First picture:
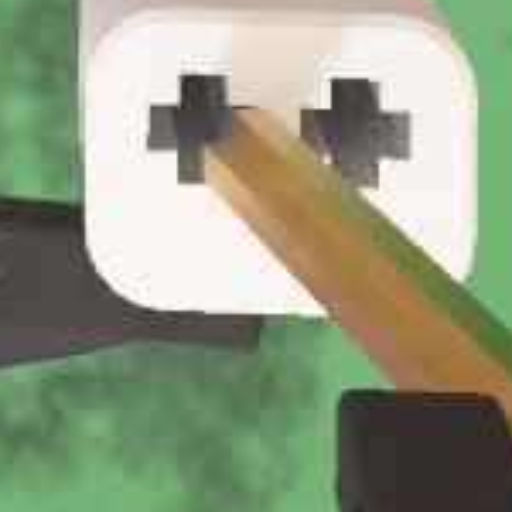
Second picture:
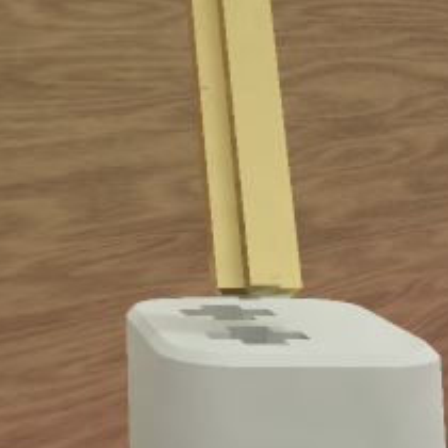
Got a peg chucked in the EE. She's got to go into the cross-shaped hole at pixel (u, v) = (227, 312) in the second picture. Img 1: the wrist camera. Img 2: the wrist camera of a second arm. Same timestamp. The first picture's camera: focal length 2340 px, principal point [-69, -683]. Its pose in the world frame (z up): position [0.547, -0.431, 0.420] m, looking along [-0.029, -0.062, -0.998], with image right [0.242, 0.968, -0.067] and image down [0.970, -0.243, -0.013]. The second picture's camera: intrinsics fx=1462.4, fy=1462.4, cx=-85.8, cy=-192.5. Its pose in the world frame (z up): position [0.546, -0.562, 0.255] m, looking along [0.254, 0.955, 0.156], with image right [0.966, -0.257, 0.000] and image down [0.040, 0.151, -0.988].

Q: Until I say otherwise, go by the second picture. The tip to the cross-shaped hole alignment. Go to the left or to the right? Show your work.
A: Tip at [257, 295], cross-shaped hole at [227, 312]
Gap along the axis ≈ 2.9 mm
Pushed straight in, it lands at [258, 328]
Its miss has a component of 30.3 px to the right
Scale that way ≈ 10.78 px/mm
Offset = 30.3 / 10.78 = 2.8 mm
Answer: Left
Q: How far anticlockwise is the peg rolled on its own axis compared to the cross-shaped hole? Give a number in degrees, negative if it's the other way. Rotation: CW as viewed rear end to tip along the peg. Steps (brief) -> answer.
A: Across its tip, its midline runs from [221, 295] to [292, 295]
Matched to the cross-shaped hole, that would run from [221, 296] to [293, 295]
So it's rolled about 1° anticlockwise
Answer: +1
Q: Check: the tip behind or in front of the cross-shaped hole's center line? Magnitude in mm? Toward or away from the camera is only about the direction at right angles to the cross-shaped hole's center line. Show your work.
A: The second picture: tip at [257, 295], cross-shaped hole at [227, 312]
The first picture: tip at [247, 154], cross-shaped hole at [355, 134]
Let g be the gap along the axis, d the offset away from the second picture's camera, and s the offset to the right in the second picture
s ≈ 2.8 mm
In the second picture it looks 1.5 mm out along the axis: 0.99 g + 0.15 d = 1.5
In the first picture it looks -8.6 mm across the axis (right is positive): 0.83 d - 0.56 s = -8.6
Solving: g = 2.8 mm, d = -8.5 mm
Answer: 8.5 mm in front
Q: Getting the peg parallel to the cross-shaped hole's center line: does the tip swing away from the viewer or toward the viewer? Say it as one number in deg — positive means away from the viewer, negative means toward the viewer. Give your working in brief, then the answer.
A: If it were straight, the peg would be seen about 82° from end-on
It's seen about 96° from end-on
Its rear end leans 96 - 82 = 14° away from the viewer, so its tip points toward the viewer
Answer: +14
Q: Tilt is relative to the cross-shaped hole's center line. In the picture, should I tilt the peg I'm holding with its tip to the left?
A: Yes
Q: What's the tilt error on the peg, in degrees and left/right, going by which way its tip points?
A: 3° right
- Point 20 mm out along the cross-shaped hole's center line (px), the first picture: [392, 227]
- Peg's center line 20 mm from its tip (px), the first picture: [341, 248]
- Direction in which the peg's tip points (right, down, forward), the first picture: [-0.20, 0.02, 0.98]
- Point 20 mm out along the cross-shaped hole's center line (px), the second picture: [220, 104]
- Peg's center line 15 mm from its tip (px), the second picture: [240, 133]
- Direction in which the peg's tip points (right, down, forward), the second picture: [0.01, 0.91, -0.42]
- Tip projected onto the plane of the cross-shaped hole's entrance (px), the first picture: [244, 142]
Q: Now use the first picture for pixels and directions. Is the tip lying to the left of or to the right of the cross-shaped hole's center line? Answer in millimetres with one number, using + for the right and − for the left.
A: -8.7
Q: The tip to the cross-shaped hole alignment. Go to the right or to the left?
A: Right
